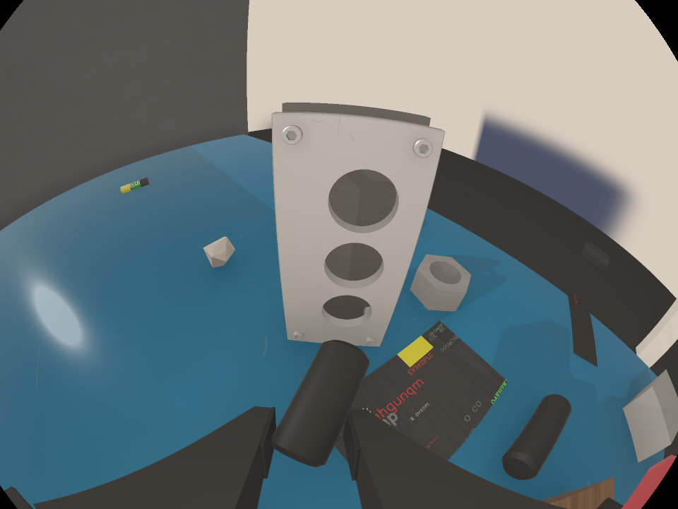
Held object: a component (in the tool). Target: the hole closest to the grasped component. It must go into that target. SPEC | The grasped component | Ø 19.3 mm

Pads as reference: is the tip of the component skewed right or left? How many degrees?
right, 24°

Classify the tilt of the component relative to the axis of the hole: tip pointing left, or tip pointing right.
right

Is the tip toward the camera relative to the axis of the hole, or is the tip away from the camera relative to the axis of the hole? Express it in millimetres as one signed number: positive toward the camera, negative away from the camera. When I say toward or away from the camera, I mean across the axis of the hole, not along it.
-5.4

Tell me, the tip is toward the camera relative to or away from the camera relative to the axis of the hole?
away

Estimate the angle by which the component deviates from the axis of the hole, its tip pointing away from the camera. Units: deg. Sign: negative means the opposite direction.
-7

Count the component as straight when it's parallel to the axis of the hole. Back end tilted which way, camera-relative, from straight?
Away from the camera.
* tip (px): (347, 350)
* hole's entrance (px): (346, 312)
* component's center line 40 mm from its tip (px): (299, 449)
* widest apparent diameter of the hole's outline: 50 px
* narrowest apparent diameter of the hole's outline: 32 px
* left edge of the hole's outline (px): (321, 311)
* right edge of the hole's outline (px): (371, 312)
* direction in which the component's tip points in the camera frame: [0.40, -0.66, 0.63]
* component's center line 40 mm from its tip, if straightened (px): (343, 459)
